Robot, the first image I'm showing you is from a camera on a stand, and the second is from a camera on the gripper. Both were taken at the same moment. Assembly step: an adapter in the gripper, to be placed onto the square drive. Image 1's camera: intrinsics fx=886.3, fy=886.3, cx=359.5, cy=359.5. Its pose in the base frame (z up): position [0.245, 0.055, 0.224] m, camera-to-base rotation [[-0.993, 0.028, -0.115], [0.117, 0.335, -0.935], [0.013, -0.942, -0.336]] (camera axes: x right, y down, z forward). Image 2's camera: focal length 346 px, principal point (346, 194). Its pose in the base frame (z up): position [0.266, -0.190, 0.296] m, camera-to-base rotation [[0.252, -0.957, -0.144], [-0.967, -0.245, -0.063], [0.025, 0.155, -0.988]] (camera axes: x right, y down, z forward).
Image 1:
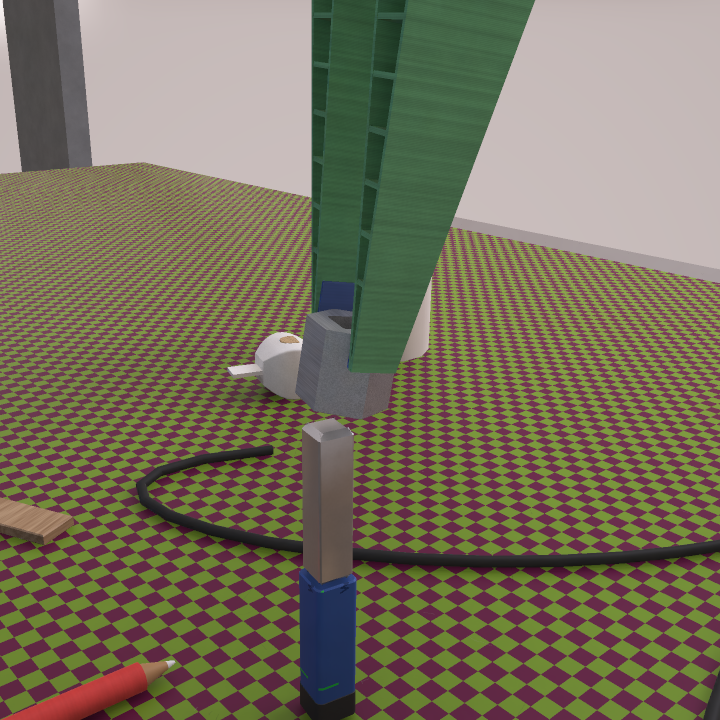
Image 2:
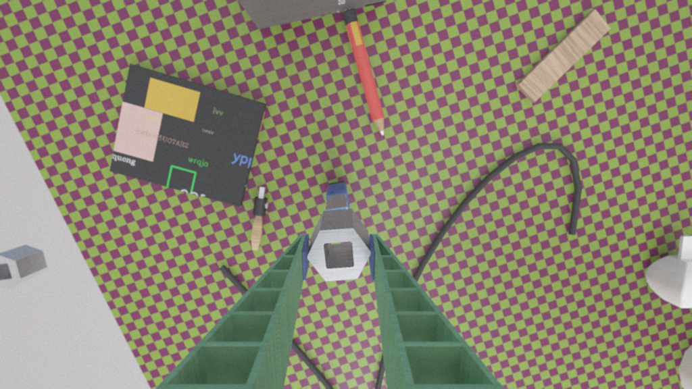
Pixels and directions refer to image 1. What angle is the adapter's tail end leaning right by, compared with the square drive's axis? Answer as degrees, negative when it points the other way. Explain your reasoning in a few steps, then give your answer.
Leading end at (341, 401)
10 mm back along its center line: (346, 371)
If it were straight, that would be at (341, 371)
The difference has a component of 4.7 px right
At about 3.19 px/mm, that's 4.7 / 3.19 = 1.5 mm
Its tail end leans asin(1.5 / 10) = 9° that way, so its leading end points left
Answer: 9
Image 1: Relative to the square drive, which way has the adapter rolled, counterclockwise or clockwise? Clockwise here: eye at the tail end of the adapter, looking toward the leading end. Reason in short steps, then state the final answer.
Across its leading end, its midline runs from (303, 402) to (376, 400)
Matched to the square drive, that would run from (305, 403) to (375, 399)
So it's rolled about 4° clockwise
Answer: Clockwise
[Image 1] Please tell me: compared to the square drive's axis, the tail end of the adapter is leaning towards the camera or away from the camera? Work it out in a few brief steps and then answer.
If it were straight, the adapter would be seen about 68° from end-on
It's seen about 70° from end-on
Its tail end leans 70 - 68 = 2° away from the camera, so its leading end points towards the camera
Answer: Away
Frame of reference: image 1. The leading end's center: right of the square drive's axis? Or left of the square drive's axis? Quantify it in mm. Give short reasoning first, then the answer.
Leading end at (341, 401), square drive at (327, 425)
Gap along the axis ≈ 7.2 mm
Pushed straight on, it lands at (341, 422)
Its miss has a component of 13.4 px right
Scale that way ≈ 3.14 px/mm
Offset = 13.4 / 3.14 = 4.3 mm
Answer: Right, 4.3 mm
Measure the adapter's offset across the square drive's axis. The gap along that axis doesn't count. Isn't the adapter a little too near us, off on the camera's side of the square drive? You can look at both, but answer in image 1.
No
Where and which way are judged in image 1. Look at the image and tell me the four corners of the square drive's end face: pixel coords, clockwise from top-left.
(305, 422), (334, 416), (350, 428), (320, 434)
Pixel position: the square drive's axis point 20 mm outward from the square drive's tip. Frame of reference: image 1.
(327, 366)
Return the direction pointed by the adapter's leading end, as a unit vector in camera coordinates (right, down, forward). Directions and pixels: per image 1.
[-0.16, 0.94, 0.30]
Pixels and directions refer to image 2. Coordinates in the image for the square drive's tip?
(338, 220)
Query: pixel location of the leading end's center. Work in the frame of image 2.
(339, 232)
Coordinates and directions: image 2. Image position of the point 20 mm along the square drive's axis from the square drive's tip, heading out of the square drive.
(338, 229)
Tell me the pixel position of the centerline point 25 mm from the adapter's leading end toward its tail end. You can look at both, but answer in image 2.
(339, 254)
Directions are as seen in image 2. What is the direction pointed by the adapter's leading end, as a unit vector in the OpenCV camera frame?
[0.00, -0.30, 0.95]
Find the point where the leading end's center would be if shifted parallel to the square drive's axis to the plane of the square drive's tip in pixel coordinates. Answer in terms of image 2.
(339, 228)
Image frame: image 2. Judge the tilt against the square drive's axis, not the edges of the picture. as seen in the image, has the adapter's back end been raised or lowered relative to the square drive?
it's been lowered.
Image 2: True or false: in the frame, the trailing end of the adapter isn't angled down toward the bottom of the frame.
False
